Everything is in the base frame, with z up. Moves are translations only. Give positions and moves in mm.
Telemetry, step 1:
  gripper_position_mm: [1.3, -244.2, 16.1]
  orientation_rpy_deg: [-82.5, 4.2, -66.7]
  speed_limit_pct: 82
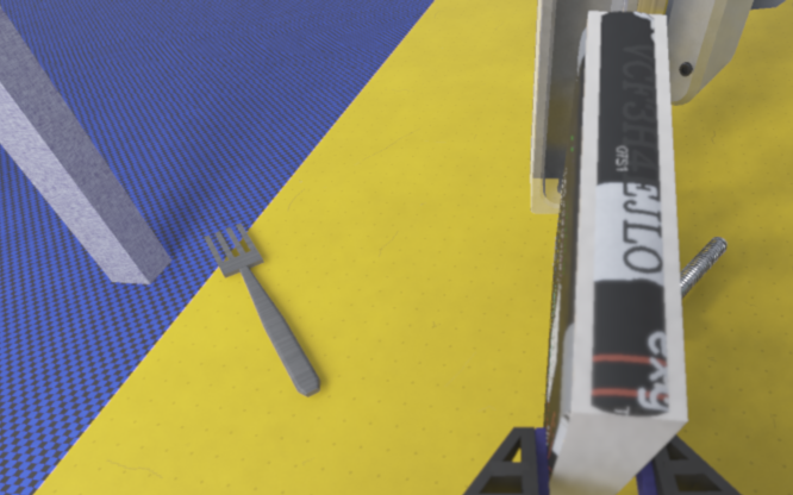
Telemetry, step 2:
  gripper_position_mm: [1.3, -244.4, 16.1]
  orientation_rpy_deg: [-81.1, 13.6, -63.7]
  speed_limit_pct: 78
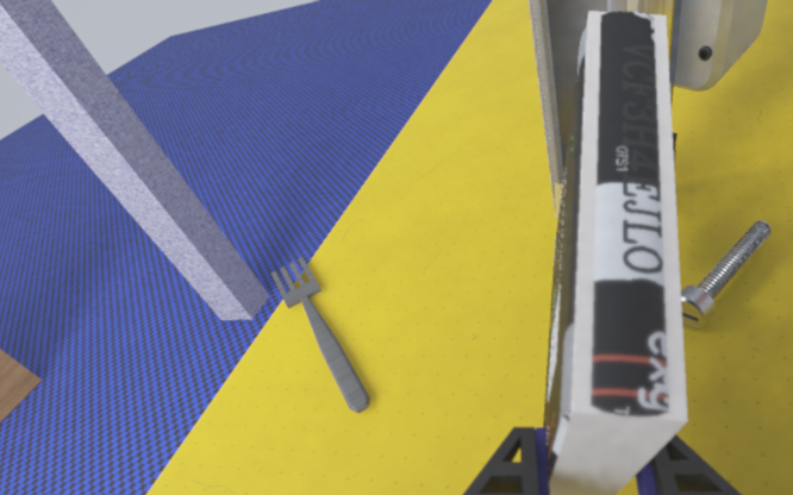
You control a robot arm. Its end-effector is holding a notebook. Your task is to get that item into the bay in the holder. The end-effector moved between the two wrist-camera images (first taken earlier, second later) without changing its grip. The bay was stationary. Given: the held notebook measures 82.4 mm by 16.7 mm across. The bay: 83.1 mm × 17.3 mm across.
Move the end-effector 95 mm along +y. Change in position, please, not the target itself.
[0.0, 95.0, 0.0]
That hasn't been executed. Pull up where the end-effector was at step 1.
[1.3, -244.2, 16.1]
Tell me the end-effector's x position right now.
1.3
